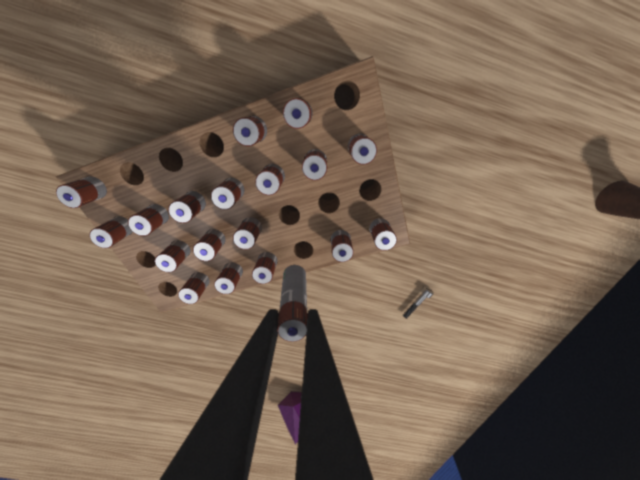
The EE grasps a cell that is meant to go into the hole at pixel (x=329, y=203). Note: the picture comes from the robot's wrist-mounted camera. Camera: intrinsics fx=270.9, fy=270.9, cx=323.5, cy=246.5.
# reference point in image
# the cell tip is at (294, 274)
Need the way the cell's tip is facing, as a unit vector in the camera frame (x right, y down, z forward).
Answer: [-0.08, -0.44, 0.90]
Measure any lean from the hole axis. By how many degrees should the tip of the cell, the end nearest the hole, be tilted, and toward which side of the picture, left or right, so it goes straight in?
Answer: 4° to the right
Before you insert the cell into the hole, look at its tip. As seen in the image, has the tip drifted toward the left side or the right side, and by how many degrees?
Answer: The left side, 4 degrees
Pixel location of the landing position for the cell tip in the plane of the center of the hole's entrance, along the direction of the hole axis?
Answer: (298, 250)
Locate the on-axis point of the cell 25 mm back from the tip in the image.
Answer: (293, 298)
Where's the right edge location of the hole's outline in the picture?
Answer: (339, 204)
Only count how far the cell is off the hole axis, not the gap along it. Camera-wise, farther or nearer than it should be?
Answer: Farther
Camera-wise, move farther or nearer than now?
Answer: Nearer
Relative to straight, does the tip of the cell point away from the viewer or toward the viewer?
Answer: away
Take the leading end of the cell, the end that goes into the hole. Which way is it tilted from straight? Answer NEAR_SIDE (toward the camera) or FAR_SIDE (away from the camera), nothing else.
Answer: FAR_SIDE
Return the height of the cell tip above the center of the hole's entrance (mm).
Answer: 32
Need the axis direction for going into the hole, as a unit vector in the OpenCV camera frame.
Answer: [0.00, -0.46, 0.89]
